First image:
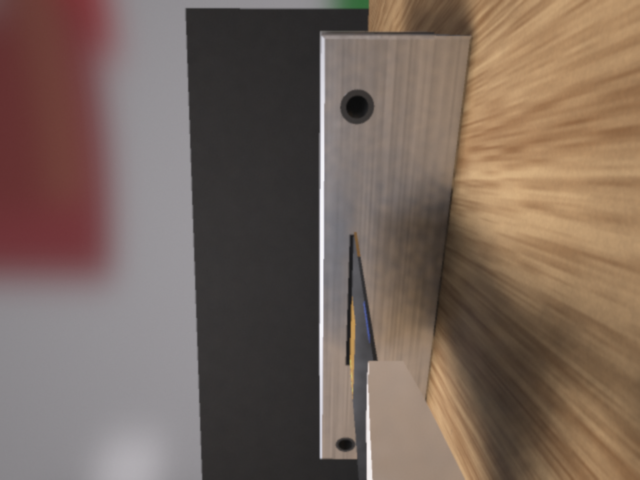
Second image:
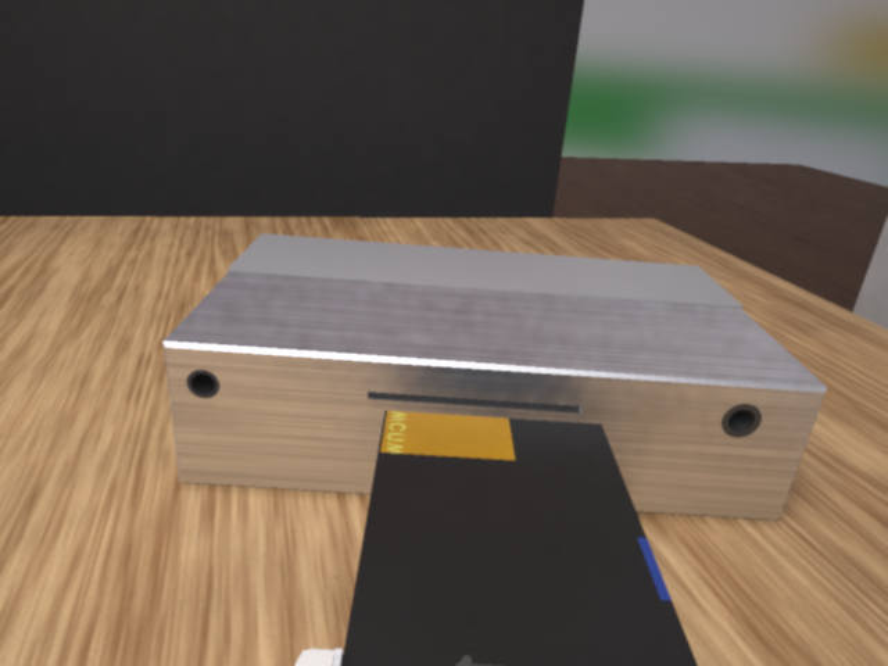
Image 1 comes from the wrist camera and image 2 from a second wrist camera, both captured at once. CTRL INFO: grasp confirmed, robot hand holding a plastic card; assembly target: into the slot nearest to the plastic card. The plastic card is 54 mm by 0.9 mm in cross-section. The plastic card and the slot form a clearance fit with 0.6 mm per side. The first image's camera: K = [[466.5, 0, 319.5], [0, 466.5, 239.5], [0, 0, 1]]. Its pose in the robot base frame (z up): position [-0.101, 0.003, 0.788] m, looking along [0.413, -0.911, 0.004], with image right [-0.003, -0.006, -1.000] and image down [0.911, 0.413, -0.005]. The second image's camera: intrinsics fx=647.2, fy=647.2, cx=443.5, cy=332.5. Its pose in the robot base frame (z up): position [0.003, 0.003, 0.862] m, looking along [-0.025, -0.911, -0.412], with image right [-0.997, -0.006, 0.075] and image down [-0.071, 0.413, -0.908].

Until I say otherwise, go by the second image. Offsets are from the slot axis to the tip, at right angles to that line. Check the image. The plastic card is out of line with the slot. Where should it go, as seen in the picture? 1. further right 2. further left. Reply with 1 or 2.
2
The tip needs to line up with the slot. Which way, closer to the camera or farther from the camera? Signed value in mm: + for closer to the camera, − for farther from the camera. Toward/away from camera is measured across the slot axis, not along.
+1
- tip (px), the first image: [353, 303]
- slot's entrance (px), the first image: [350, 304]
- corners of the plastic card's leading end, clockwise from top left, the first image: [353, 235], [356, 235], [352, 363], [349, 362]
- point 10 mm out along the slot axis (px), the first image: [351, 320]
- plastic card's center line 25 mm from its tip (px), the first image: [357, 348]
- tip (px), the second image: [493, 418]
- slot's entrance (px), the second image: [475, 402]
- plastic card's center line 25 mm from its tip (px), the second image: [500, 480]
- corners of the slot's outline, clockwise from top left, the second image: [368, 391], [581, 406], [579, 413], [368, 399]
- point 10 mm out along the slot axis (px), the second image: [476, 423]
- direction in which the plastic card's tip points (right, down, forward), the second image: [0.01, -0.41, 0.91]
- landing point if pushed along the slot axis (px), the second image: [491, 405]
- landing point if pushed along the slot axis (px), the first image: [352, 294]
